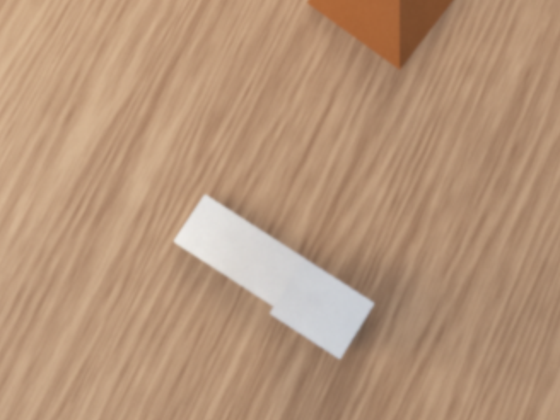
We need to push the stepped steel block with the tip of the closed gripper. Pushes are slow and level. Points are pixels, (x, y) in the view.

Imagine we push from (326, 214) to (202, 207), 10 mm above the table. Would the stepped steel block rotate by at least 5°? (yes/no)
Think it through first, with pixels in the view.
In the view, it goes mostly left.
The center of mass is at (297, 288).
The push's line passes above the center of mass.
Pushing left, above the center of mass, turns it counterclockwise.
Answer: yes
